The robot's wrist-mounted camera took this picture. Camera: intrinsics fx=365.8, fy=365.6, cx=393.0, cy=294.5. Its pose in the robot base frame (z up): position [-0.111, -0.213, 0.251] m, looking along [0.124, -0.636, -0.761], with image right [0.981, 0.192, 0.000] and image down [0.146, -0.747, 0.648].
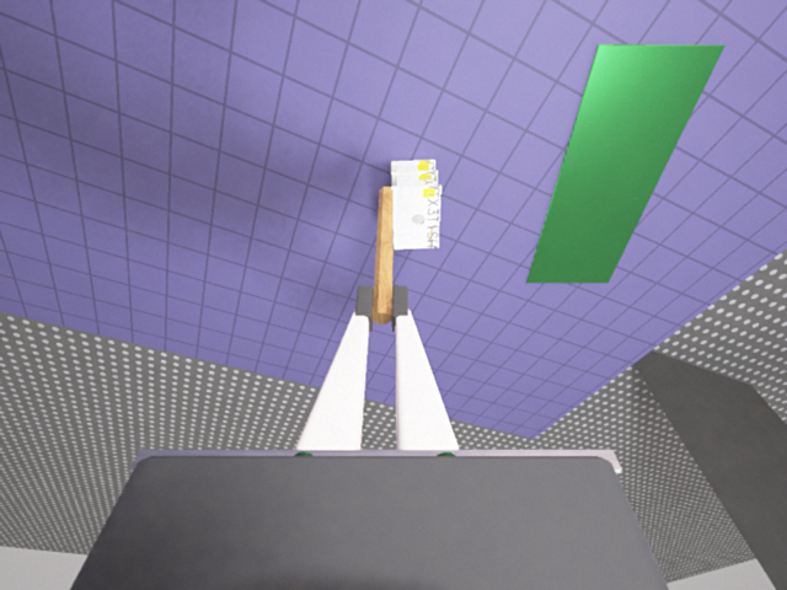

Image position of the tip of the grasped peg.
(386, 192)

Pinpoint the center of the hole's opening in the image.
(418, 219)

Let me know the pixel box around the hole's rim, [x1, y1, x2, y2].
[411, 213, 425, 225]

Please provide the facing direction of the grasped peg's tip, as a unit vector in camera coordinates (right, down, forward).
[0.01, -0.76, 0.65]

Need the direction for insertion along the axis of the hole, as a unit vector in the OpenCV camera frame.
[0.00, -0.65, 0.76]

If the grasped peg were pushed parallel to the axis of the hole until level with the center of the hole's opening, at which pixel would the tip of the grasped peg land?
(387, 178)

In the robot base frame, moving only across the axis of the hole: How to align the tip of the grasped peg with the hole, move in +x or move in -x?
+x

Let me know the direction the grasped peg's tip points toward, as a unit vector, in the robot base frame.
[-0.02, 0.16, -0.99]

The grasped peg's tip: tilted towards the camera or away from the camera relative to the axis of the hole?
Towards

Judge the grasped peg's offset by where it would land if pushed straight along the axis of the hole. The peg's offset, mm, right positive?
-17.9 mm

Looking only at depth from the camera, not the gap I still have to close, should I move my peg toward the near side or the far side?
Toward the far side.

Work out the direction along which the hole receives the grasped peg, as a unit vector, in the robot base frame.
[0.00, 0.00, -1.00]
